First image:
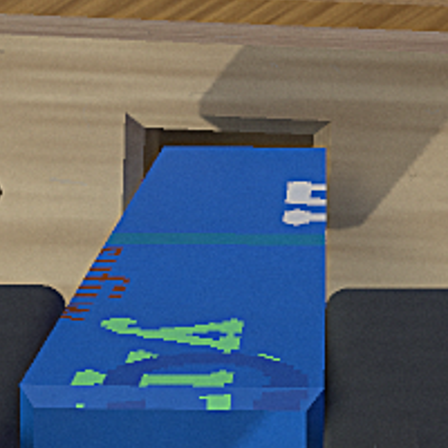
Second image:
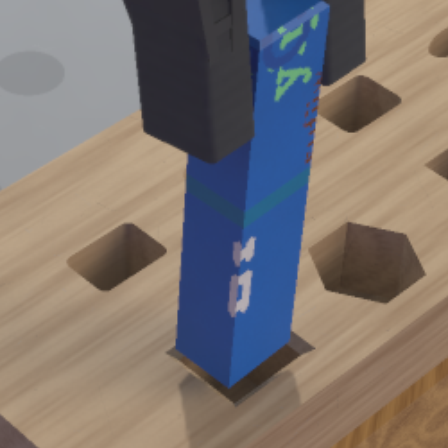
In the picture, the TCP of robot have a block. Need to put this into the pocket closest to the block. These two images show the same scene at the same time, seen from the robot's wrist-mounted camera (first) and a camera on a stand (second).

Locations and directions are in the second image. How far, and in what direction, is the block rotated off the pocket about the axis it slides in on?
2 degrees counterclockwise
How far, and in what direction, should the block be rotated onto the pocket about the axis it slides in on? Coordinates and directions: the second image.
2 degrees clockwise
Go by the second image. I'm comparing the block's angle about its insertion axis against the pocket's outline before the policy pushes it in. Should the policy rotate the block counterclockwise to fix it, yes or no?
No.
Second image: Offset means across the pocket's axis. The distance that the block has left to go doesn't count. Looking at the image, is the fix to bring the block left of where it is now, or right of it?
The fix is to bring it right.
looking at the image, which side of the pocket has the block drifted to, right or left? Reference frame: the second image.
left
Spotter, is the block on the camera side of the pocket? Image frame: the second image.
Yes
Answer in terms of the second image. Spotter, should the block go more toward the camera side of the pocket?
No
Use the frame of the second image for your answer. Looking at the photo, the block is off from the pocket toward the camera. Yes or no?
Yes
